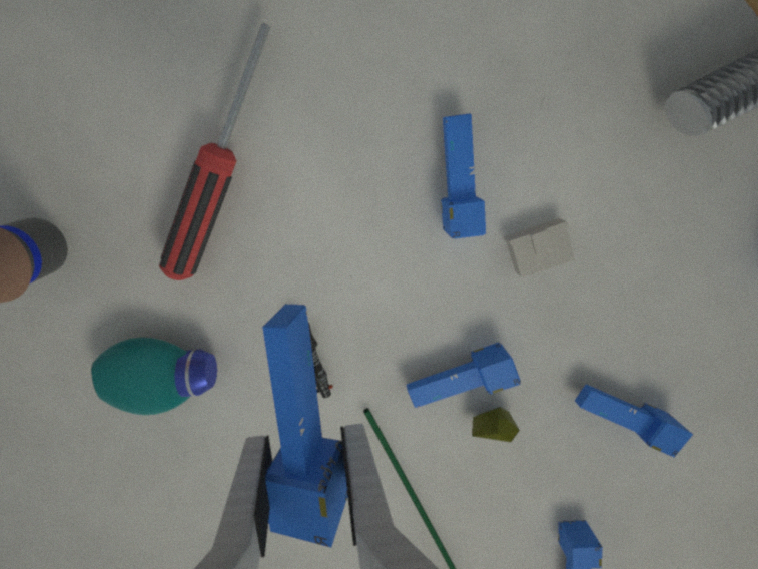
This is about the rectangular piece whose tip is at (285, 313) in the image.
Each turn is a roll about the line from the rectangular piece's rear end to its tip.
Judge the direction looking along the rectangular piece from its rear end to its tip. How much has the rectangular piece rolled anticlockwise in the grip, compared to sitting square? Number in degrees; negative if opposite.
21
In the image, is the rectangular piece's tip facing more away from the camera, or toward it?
toward
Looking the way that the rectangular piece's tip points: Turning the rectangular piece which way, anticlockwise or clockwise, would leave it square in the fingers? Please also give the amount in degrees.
clockwise, 21°
